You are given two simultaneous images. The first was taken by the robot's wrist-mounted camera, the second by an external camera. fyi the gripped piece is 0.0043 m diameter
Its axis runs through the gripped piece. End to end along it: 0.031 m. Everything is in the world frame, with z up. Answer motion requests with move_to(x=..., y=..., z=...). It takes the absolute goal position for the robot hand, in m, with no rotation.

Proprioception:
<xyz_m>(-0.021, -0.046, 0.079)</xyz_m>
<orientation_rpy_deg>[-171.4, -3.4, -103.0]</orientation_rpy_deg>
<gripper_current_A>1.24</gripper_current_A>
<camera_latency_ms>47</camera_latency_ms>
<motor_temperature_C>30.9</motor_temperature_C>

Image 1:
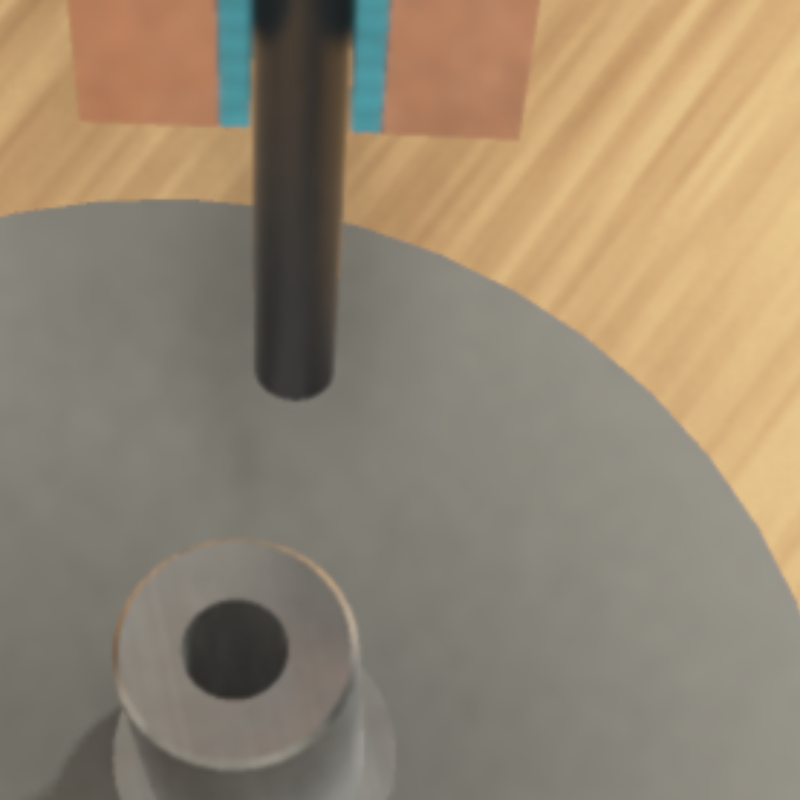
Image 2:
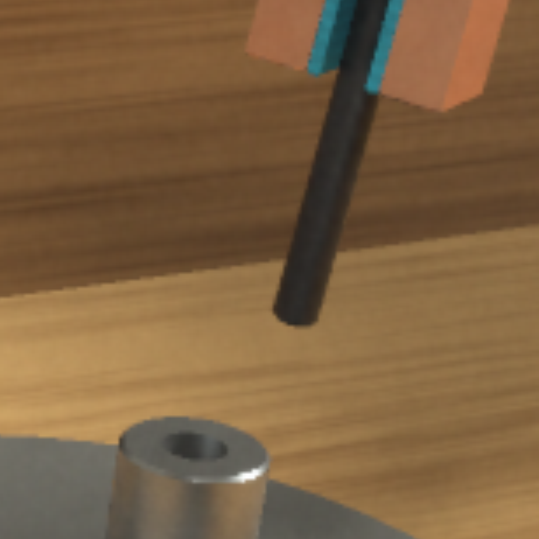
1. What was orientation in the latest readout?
[-171.4, -3.4, -103.0]

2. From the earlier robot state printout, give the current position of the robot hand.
(-0.021, -0.046, 0.079)
